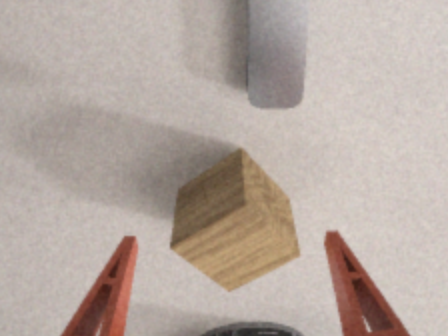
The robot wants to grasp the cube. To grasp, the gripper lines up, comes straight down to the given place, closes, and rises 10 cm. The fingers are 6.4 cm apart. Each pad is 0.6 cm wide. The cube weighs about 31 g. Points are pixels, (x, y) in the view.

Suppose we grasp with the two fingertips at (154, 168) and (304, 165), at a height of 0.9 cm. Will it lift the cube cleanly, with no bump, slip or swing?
No.
